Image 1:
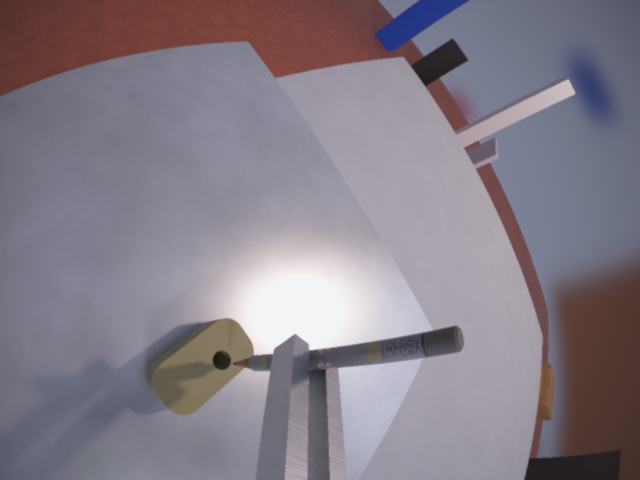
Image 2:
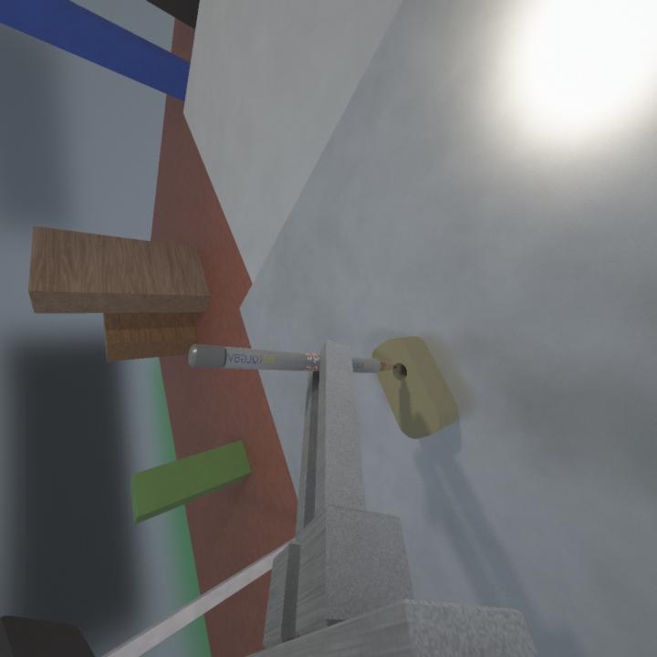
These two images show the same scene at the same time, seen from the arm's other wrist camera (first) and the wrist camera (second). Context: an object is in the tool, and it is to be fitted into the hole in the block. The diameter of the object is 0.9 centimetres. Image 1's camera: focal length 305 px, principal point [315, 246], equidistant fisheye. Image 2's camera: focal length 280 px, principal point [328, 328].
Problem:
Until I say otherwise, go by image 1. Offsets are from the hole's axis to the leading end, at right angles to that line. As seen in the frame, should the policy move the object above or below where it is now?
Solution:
Above
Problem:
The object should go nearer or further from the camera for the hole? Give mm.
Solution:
Nearer, 4.7 mm.
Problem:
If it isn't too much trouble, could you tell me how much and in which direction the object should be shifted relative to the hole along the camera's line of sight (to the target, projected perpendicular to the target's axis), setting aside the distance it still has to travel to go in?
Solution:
4.7 mm toward the camera
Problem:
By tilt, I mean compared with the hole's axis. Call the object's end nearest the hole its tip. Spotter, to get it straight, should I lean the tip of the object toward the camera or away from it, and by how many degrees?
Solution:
Away from the camera, 9°
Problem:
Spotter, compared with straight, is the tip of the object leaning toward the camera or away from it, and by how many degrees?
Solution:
Toward the camera, 9°
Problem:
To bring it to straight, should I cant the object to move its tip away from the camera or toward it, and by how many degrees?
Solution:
Tip away from the camera, 9°
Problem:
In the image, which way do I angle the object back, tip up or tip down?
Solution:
Tip up
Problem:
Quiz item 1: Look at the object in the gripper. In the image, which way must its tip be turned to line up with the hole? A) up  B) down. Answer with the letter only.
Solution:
A
